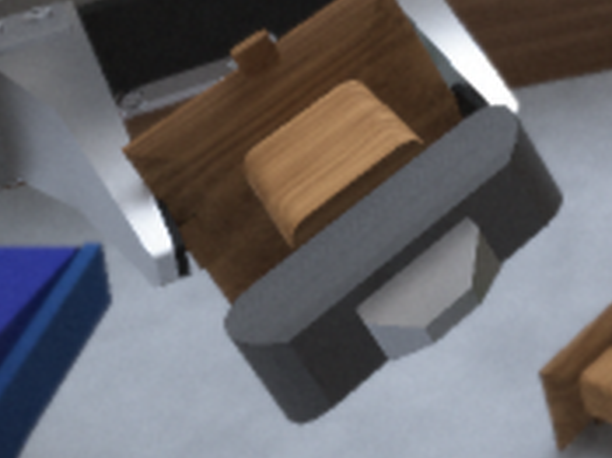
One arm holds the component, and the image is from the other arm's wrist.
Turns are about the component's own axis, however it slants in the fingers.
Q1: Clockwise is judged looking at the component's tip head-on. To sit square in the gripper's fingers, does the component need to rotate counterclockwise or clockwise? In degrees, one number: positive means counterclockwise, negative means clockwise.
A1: -19
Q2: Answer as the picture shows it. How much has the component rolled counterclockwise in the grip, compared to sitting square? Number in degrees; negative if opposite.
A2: 19
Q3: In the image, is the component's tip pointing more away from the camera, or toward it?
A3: toward
